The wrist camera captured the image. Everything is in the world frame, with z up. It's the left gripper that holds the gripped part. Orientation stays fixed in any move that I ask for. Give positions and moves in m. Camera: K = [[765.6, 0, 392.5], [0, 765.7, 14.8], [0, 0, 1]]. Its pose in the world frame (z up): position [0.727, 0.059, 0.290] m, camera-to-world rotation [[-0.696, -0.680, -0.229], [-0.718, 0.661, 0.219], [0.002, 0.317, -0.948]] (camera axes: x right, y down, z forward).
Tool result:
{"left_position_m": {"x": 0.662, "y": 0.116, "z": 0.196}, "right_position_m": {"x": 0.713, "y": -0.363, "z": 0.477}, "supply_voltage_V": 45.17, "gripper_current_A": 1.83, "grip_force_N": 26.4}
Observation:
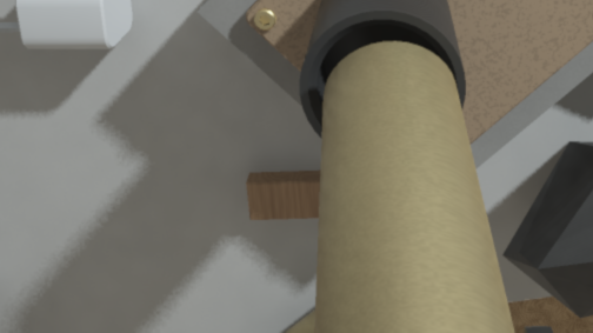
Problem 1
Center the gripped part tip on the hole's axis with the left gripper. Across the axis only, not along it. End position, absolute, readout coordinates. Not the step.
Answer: {"x": 0.663, "y": 0.117, "z": 0.196}
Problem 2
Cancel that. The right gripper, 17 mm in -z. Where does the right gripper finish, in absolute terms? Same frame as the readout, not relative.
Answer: {"x": 0.713, "y": -0.363, "z": 0.460}
